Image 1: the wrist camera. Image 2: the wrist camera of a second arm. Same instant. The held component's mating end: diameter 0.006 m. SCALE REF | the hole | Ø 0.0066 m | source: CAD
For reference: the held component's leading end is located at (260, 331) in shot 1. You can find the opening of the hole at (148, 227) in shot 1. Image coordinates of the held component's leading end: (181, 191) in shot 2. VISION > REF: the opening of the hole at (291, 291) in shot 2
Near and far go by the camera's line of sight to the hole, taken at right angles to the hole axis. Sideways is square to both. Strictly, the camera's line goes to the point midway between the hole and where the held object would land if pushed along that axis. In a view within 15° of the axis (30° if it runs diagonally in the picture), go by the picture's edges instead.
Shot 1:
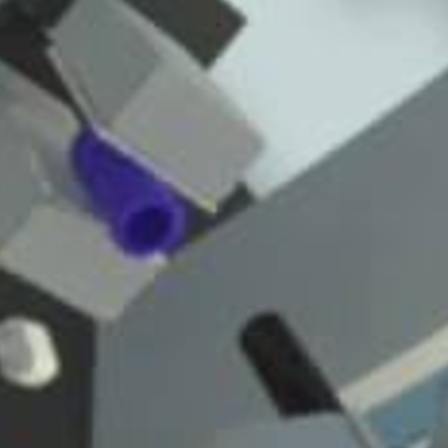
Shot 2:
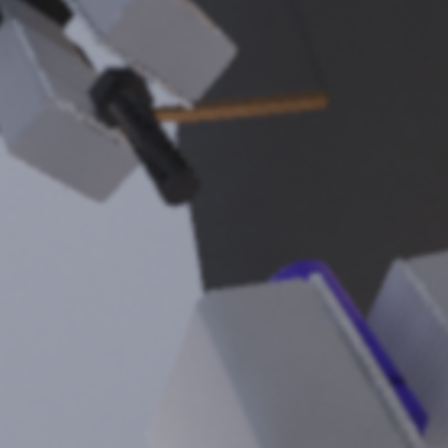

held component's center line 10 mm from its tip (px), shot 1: (299, 390)
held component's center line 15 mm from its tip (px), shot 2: (145, 133)
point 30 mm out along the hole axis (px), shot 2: (194, 147)
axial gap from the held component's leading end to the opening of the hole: 24.6 mm
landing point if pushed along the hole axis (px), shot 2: (255, 316)
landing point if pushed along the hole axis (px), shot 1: (183, 217)
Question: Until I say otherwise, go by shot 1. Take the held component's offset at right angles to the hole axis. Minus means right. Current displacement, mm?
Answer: -4.5 mm
